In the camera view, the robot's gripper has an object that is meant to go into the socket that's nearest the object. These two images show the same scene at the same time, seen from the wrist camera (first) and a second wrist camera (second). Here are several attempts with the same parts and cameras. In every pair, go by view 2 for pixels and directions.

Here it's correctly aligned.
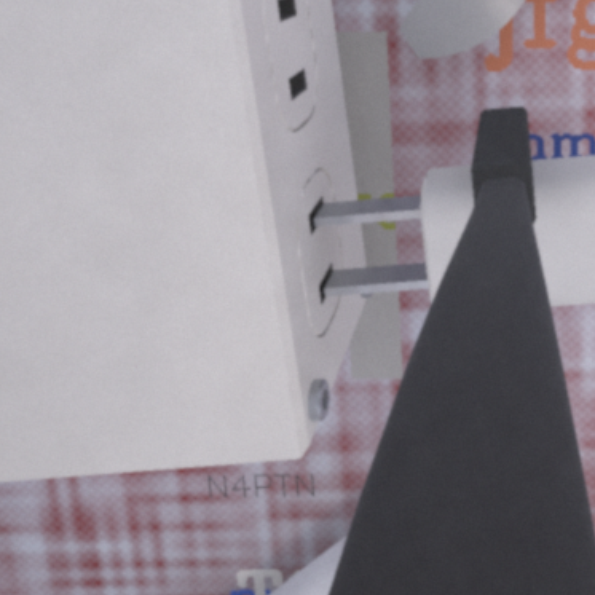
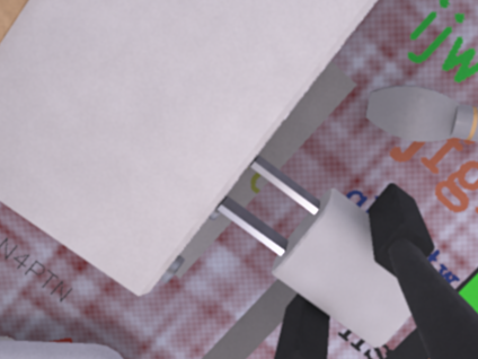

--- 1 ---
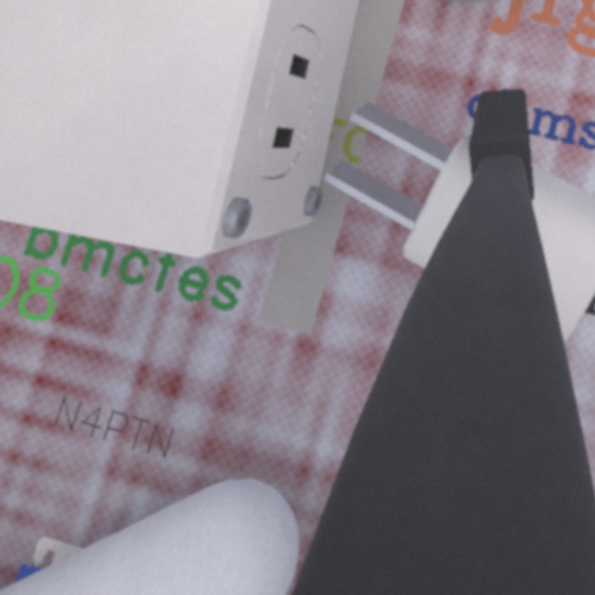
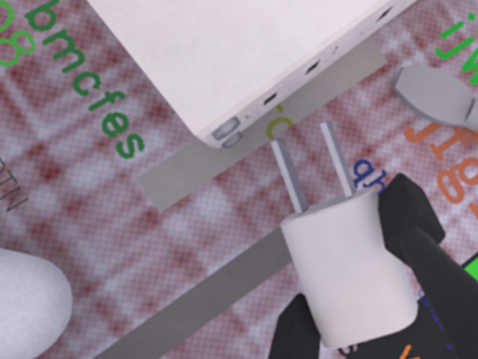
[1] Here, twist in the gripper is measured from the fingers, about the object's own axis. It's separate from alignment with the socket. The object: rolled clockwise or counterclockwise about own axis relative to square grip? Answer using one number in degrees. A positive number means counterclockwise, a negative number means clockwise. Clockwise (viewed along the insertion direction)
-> 0
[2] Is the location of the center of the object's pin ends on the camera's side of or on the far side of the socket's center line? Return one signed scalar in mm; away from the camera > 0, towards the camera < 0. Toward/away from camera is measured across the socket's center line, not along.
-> 1.3
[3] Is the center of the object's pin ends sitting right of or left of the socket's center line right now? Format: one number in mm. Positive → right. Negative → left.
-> -5.1
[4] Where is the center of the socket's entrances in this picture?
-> (291, 83)

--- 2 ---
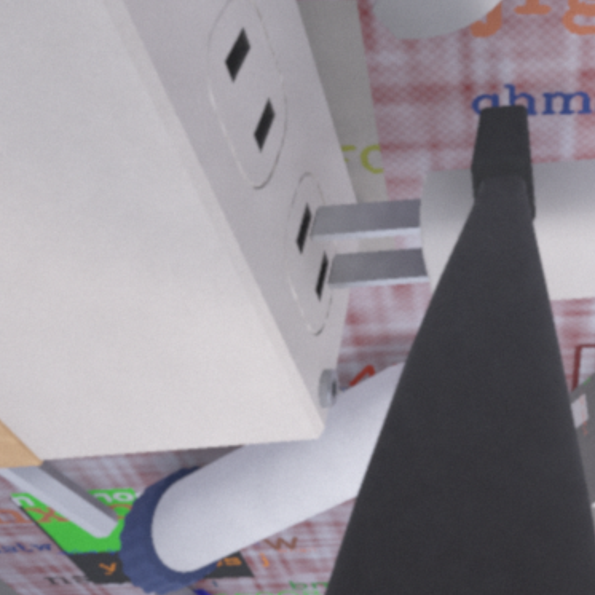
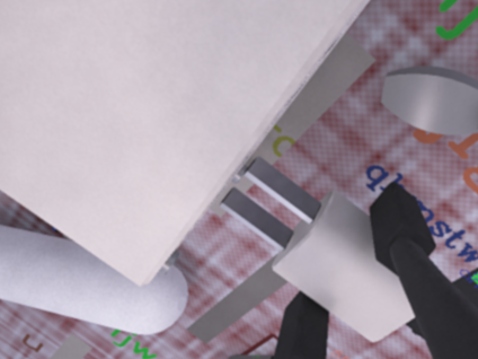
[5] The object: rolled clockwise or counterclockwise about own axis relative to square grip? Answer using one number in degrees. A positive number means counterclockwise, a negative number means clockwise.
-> 25
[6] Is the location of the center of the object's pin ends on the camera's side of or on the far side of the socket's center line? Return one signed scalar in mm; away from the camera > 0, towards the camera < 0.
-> 0.4
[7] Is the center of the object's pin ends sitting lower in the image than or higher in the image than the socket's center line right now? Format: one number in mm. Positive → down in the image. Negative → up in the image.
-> -0.6
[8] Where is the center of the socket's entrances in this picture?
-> (231, 178)

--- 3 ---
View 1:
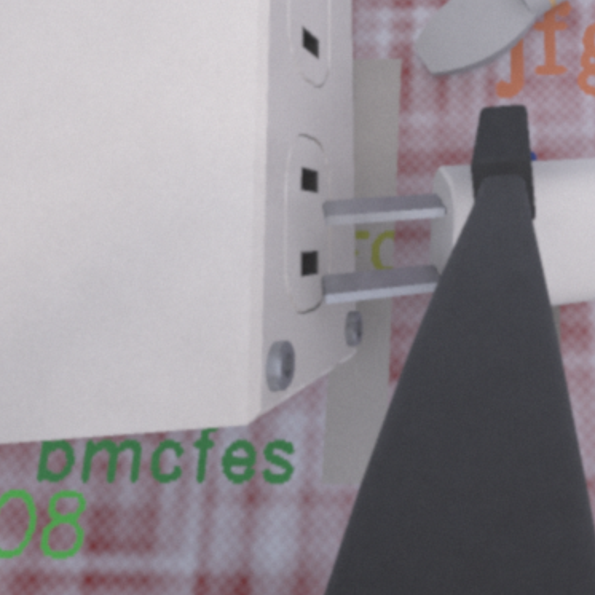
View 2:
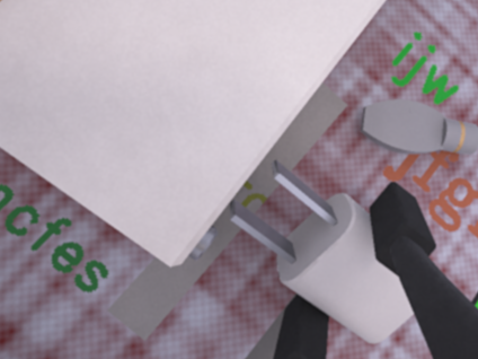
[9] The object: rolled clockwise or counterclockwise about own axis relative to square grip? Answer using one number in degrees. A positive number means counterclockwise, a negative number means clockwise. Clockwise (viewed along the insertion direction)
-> 1
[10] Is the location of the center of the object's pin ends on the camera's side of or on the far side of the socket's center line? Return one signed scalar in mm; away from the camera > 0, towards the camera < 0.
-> -0.5
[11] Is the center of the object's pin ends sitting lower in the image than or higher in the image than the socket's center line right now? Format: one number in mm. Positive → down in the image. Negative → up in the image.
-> 4.8
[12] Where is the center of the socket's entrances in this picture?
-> (258, 164)
